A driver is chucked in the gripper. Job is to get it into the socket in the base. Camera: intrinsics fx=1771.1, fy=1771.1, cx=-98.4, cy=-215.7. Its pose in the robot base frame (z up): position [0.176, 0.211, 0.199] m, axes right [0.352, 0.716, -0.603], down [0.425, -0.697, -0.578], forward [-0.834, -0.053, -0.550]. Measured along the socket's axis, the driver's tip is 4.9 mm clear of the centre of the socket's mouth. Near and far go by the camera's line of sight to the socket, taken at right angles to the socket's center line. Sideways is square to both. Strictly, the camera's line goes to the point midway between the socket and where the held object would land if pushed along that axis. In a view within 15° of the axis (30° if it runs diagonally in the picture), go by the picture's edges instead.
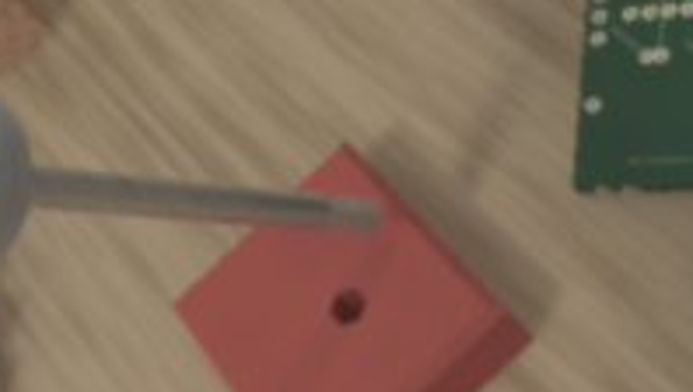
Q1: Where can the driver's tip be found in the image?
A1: x=370, y=217
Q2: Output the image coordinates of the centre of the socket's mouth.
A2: x=348, y=306
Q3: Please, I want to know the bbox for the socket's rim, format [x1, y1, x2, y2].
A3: [330, 288, 366, 325]
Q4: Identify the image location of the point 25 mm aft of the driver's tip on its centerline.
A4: x=232, y=204
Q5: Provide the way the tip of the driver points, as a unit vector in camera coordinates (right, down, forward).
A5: [0.79, 0.20, 0.59]
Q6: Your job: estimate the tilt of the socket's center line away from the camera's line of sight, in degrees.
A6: 36
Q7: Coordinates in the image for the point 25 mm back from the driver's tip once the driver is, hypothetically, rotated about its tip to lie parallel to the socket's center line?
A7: x=270, y=121
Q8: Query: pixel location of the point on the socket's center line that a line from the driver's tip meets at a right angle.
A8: x=329, y=289
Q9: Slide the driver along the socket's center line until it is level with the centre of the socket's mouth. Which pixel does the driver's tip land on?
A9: x=388, y=235
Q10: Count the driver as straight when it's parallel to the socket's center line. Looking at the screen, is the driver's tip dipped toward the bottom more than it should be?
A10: No
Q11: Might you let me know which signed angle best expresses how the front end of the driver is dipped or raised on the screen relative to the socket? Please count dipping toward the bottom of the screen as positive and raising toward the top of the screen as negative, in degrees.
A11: -24°
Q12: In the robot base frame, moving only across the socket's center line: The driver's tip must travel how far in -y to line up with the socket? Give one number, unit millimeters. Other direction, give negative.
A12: 9.5
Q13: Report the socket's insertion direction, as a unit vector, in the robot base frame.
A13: [0.00, 0.00, -1.00]
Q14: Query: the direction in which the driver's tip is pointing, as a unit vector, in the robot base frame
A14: [-0.13, 0.39, -0.91]
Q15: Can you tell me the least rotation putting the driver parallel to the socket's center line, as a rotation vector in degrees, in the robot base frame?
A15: [-23, -7, 0]
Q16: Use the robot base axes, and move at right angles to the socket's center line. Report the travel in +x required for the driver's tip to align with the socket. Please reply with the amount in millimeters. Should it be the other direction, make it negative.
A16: 3.5
